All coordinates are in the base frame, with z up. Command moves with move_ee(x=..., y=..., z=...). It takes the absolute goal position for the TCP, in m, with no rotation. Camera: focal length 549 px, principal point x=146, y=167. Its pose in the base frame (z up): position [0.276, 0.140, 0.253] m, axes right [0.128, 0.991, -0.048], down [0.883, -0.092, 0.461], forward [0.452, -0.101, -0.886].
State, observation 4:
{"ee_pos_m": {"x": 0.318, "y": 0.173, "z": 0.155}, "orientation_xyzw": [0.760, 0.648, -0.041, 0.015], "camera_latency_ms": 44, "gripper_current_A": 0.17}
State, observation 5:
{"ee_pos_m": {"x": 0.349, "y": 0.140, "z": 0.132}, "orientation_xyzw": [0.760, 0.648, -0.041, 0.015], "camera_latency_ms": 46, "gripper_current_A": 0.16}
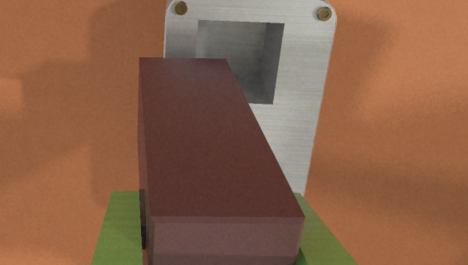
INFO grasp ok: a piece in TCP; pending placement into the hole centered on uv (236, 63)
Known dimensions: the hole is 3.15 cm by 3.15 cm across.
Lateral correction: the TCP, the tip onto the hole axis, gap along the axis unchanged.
move_ee(x=0.342, y=0.162, z=0.132)
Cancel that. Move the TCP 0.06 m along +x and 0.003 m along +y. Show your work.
Now at {"x": 0.349, "y": 0.140, "z": 0.132}
Move by {"x": 0.060, "y": 0.003, "z": 0.000}
x: 0.349 + 0.060 = 0.409
y: 0.140 + 0.003 = 0.143
z: 0.132 + 0.000 = 0.132
Final answer: move_ee(x=0.409, y=0.143, z=0.132)
